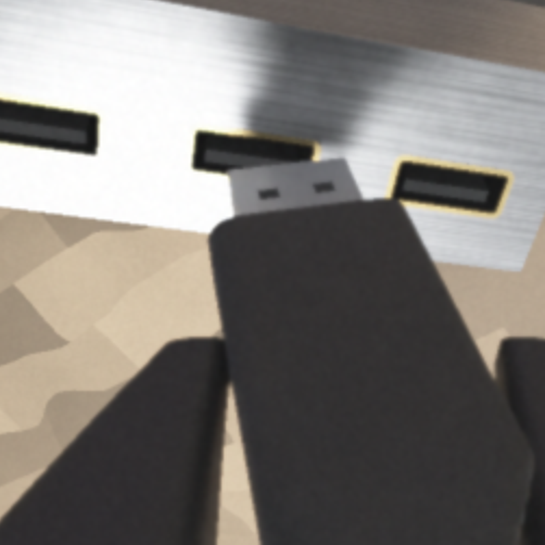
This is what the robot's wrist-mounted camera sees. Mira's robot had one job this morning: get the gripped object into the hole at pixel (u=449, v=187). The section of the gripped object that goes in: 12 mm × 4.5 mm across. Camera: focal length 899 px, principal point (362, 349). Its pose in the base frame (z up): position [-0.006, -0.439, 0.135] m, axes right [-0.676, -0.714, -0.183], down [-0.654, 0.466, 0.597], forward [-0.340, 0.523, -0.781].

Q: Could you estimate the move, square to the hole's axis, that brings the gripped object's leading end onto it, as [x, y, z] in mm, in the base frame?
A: [-14.7, -9.3, -5.4]
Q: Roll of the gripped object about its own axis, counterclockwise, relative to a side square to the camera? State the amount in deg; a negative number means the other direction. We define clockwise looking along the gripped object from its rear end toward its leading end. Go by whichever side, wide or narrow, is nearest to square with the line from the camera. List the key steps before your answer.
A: Across its leading end, its midline runs from (228, 189) to (346, 175)
Square to the camera, that would run from (231, 201) to (344, 163)
So it's rolled about 13° clockwise
So: -13
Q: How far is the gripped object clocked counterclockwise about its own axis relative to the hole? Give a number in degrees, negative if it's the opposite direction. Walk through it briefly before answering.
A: Across its leading end, its midline runs from (228, 189) to (346, 175)
Matched to the hole, that would run from (228, 177) to (344, 187)
So it's rolled about 13° counterclockwise
So: +13
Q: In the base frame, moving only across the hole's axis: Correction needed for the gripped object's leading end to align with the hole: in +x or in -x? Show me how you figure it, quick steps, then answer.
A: Move right ≈ 16.4 mm, along [-0.50, -0.82, -0.27]
Move away from the camera ≈ 7.8 mm, along [-0.83, 0.54, -0.12]
x: 16.4 × -0.5 + 7.8 × -0.83 = -14.7 mm
So: -x
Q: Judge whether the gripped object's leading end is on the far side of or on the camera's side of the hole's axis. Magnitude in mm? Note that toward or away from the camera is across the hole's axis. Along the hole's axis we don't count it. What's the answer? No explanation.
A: camera's side, 7.8 mm
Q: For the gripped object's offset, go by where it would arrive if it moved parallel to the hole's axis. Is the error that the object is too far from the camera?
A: No
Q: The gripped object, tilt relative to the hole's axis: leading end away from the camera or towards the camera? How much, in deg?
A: 0°
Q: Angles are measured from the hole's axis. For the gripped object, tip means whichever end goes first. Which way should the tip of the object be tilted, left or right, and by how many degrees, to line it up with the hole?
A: Right, 7 degrees
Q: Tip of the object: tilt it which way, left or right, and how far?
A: 7° to the right
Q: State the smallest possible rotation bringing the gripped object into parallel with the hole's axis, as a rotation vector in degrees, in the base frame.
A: [-6, 4, -1]
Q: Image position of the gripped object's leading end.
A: (288, 182)
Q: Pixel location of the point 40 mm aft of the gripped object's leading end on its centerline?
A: (384, 469)
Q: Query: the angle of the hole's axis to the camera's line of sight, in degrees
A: 33°
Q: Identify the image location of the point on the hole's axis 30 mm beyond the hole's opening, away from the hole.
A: (513, 372)
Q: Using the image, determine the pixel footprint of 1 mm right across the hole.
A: 9.2
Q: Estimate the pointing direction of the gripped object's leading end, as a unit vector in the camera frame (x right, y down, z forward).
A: [-0.23, -0.62, 0.75]
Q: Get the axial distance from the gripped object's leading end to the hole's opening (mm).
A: 4.5 mm
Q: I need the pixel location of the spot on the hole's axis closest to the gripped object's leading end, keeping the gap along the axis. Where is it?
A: (457, 210)
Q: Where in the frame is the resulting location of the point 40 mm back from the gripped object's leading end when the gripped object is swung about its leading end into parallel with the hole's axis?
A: (315, 488)
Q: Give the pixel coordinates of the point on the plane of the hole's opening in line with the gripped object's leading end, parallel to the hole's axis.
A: (286, 160)
